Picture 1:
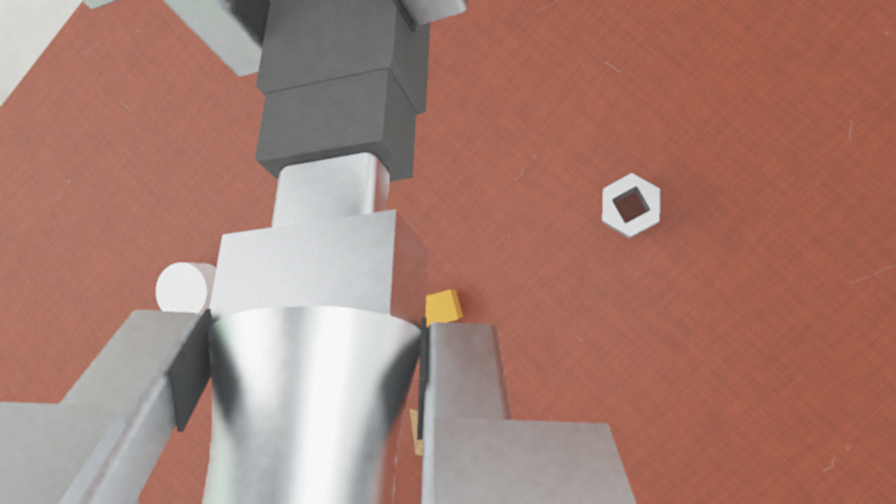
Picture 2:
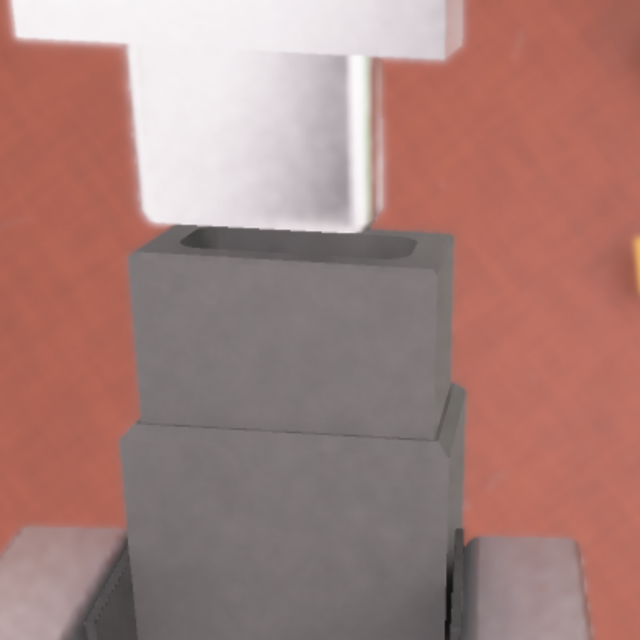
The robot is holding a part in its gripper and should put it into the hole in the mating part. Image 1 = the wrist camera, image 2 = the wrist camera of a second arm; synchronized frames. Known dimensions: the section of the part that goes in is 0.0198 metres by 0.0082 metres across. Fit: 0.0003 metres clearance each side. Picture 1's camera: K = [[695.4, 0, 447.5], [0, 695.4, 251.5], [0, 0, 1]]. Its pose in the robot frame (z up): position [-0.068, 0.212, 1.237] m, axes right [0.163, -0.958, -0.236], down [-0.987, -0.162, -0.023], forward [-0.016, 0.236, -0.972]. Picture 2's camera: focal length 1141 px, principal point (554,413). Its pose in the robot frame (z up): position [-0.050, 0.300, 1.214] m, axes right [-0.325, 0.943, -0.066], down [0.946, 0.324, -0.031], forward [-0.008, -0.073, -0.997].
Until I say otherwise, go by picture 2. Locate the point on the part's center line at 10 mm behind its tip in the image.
(259,97)

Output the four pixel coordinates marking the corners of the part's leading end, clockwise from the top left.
(139,222), (170,202), (381,213), (366,234)

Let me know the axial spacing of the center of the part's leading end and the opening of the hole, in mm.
2.9

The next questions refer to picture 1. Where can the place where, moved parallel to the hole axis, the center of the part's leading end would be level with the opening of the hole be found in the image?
(336,158)

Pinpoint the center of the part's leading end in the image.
(334,171)

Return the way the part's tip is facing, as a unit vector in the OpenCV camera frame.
[0.02, -0.90, 0.43]

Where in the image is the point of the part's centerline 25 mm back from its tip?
(320,298)

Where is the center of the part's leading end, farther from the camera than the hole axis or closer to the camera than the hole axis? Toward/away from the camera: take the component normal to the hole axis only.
closer

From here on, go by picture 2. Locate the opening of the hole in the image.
(301,241)

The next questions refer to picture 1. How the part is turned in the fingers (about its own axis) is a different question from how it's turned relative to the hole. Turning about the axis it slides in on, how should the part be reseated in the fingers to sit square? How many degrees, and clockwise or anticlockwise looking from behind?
22 degrees clockwise

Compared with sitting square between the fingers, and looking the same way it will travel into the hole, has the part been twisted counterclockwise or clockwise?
counterclockwise

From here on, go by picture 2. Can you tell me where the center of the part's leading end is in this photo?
(264,217)

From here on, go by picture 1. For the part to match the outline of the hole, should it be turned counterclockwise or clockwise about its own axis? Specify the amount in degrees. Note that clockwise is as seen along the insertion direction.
0°

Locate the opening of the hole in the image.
(334,170)

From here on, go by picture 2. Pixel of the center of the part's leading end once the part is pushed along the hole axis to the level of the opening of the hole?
(265,250)

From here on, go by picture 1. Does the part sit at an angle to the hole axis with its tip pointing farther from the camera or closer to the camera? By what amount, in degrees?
1° farther

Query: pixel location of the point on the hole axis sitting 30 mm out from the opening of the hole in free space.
(318,319)
